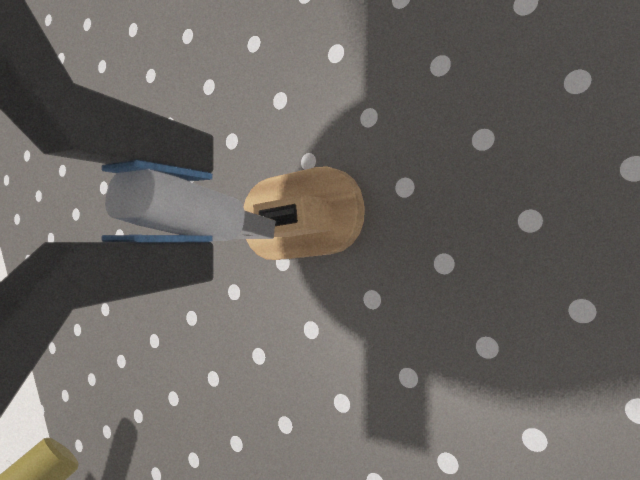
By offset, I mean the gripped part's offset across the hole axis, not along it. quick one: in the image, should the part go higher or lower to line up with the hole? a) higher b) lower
a
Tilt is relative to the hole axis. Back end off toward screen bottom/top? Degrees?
Toward screen top, 10°
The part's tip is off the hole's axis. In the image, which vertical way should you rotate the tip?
Up
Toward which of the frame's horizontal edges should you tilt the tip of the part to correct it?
Toward the top edge
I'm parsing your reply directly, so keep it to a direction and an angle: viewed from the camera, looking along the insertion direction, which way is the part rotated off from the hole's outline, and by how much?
clockwise 6°
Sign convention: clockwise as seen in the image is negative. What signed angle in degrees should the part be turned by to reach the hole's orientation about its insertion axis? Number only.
6
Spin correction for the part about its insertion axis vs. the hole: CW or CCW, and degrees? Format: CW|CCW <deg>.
CCW 6
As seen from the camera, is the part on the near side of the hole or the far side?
near
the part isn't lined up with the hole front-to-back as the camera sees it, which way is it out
forward, toward the camera
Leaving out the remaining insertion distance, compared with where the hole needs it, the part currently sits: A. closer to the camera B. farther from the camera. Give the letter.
A
